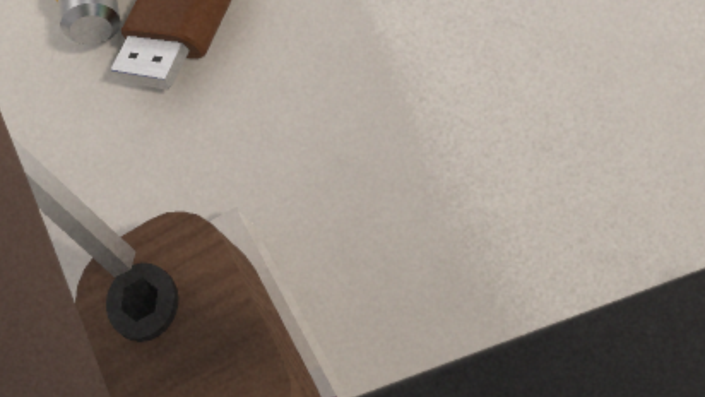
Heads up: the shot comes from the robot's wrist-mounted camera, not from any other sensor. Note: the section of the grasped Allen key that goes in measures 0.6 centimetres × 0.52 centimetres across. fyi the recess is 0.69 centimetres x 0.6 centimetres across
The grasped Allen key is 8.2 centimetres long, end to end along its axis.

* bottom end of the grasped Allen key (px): (120,260)
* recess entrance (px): (139,299)
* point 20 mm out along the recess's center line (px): (63,237)
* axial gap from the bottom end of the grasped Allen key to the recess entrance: 2 mm
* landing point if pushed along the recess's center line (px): (128,266)
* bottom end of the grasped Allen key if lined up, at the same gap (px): (131,293)
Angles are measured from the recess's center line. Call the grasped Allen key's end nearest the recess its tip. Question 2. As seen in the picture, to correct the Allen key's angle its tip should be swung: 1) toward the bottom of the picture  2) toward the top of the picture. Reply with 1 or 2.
2
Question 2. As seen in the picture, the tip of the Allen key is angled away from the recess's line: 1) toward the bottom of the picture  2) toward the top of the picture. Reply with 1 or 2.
1
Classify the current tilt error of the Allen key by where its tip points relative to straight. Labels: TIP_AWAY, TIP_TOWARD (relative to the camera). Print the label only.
TIP_TOWARD
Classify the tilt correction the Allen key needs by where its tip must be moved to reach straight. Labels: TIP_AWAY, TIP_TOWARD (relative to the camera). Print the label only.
TIP_AWAY
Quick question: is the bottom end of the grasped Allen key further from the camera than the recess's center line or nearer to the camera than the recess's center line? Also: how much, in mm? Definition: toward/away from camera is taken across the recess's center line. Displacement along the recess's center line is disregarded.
further, 5 mm
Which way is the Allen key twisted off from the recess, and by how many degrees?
Clockwise, 5°
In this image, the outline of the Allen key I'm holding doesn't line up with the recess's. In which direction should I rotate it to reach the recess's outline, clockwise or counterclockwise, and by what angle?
Counterclockwise, 5°.
